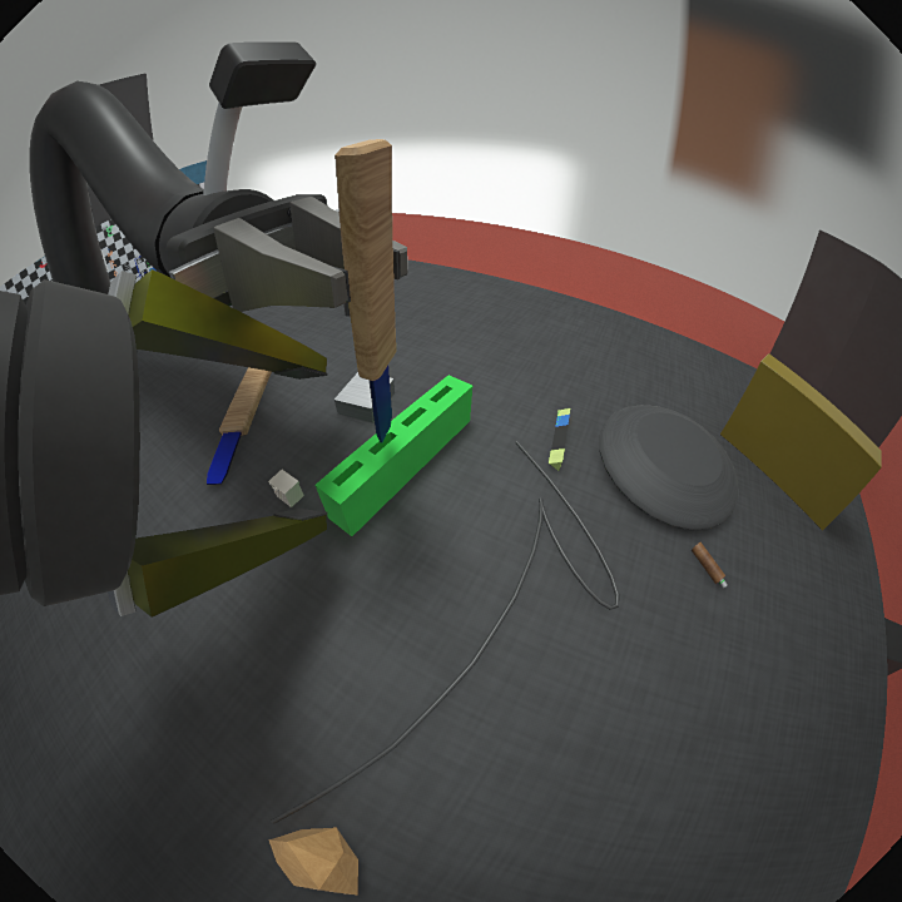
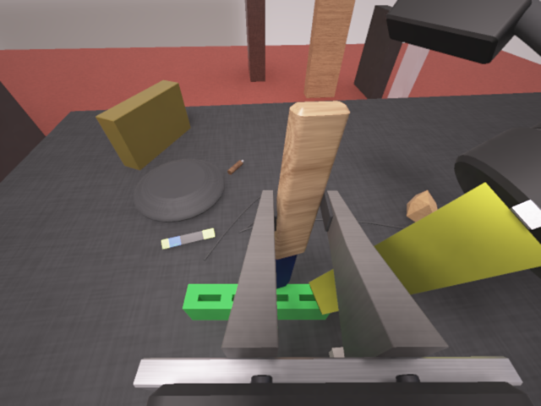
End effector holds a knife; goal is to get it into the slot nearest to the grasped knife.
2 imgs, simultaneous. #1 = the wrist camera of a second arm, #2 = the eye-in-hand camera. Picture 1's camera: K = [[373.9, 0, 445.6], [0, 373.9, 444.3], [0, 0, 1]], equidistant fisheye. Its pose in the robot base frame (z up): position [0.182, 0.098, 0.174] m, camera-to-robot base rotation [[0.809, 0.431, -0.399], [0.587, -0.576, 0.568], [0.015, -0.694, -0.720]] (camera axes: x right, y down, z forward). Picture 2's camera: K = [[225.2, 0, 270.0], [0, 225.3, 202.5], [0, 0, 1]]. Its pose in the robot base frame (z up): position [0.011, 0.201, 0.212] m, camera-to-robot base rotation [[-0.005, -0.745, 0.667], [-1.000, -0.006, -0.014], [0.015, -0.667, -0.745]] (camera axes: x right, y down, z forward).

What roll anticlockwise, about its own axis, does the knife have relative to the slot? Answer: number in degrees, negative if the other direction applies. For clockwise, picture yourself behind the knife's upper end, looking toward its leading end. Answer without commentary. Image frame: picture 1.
19

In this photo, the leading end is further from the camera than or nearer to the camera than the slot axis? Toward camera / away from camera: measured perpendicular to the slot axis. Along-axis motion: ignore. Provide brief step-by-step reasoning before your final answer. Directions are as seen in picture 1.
Picture 1: leading end at (385, 434), slot at (382, 442)
Picture 2: leading end at (278, 287), slot at (277, 297)
Let g be the gap along the axis, d the offset away from picture 1's camera, and s the offset to the right in picture 1
s ≈ 2.0 mm
In picture 1 it looks 4.2 mm out along the axis: 0.71 g + 0.71 d - 0.01 s = 4.2
In picture 2 it looks 7.3 mm out along the axis: 0.33 g - 0.78 d + 0.53 s = 7.3
Solving: g = 9.8 mm, d = -3.9 mm
Answer: nearer

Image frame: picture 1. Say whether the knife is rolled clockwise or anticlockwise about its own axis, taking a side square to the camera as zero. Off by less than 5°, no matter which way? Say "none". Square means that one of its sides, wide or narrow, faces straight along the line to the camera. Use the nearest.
clockwise

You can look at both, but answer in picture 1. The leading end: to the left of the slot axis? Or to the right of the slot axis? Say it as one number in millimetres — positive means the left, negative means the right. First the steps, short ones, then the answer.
Leading end at (385, 434), slot at (382, 442)
Gap along the axis ≈ 9.8 mm
Pushed straight in, it lands at (387, 447)
Its miss has a component of 3.8 px to the right
Scale that way ≈ 1.86 px/mm
Offset = 3.8 / 1.86 = 2.0 mm
Answer: -2.0

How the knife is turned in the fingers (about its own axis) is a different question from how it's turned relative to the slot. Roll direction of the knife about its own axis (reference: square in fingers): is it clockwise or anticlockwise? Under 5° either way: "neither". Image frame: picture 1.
anticlockwise

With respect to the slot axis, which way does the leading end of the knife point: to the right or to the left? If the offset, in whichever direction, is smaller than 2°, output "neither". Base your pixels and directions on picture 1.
neither

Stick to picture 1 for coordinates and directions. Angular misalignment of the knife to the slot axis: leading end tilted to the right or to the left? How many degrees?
1° left

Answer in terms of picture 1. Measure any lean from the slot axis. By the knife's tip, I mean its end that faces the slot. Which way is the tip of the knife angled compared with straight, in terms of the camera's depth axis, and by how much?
Away from the camera, 7°
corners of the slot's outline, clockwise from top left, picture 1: (367, 450), (390, 431), (397, 435), (375, 455)
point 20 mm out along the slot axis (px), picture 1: (378, 415)
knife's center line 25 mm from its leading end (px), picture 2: (282, 270)
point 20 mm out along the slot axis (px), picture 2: (278, 288)
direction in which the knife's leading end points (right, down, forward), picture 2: [-0.09, 0.74, 0.67]
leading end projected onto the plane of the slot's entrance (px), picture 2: (278, 292)

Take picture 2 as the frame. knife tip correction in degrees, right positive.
3

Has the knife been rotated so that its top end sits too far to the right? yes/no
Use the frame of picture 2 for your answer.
yes

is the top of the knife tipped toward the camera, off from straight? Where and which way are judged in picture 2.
no
